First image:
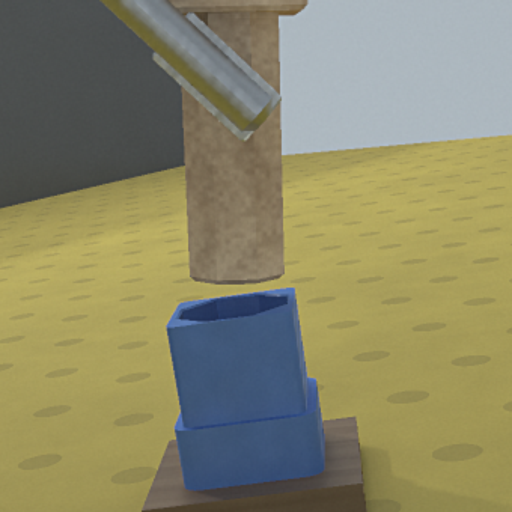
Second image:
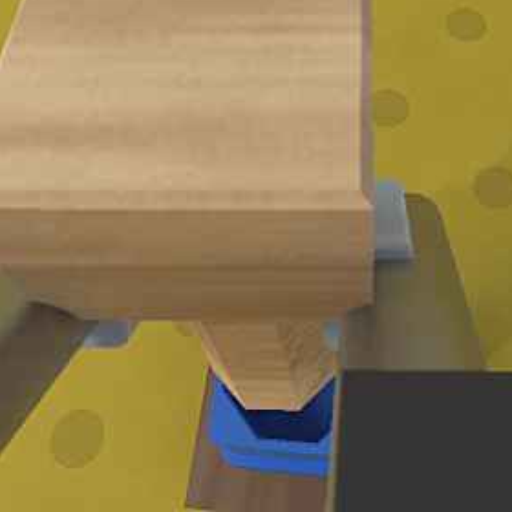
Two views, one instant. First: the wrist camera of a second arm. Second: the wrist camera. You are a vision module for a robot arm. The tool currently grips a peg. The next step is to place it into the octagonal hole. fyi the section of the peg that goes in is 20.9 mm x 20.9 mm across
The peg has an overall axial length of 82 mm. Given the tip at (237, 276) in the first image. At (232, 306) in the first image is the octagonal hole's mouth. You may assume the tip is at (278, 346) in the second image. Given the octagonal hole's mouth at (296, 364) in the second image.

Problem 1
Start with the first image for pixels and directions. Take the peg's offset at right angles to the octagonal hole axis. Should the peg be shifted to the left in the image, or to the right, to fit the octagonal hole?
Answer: It should be shifted to the left.

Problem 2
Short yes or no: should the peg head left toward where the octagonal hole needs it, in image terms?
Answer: Yes

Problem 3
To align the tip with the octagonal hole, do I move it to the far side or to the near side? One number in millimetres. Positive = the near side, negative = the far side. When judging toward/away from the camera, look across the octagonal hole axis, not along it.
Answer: 2.6

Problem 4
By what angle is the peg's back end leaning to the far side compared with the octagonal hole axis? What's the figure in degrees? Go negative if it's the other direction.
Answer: -0.6
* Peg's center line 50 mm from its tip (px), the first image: (229, 46)
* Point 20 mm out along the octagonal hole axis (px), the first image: (218, 218)
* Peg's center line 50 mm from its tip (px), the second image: (237, 210)
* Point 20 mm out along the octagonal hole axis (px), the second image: (284, 341)
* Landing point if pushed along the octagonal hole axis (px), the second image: (281, 353)
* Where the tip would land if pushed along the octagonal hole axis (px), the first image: (241, 303)

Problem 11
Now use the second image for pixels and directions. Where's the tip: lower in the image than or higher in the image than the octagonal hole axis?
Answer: Higher

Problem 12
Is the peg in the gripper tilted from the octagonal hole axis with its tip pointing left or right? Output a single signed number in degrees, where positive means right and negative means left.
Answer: -0.6

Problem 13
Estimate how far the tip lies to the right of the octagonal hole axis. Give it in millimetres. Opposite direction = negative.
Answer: -2.6

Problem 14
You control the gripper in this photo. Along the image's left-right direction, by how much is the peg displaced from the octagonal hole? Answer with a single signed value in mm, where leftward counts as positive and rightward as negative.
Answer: +2.6 mm
